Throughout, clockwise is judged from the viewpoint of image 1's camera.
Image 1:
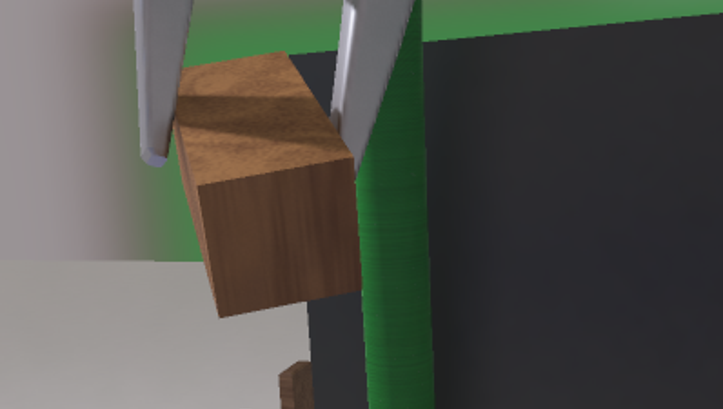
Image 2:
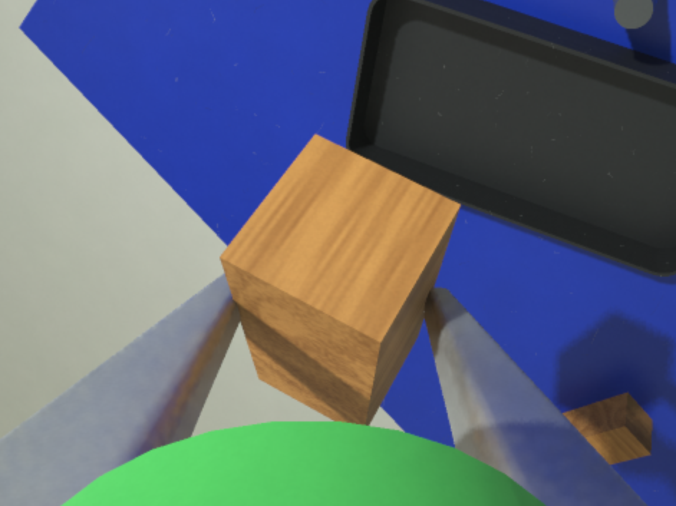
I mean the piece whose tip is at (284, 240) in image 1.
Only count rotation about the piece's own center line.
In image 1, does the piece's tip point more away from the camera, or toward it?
Toward
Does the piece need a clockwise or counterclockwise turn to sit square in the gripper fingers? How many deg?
Clockwise, 25°
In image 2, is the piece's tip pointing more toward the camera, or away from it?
Away
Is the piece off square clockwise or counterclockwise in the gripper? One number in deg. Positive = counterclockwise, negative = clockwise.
25
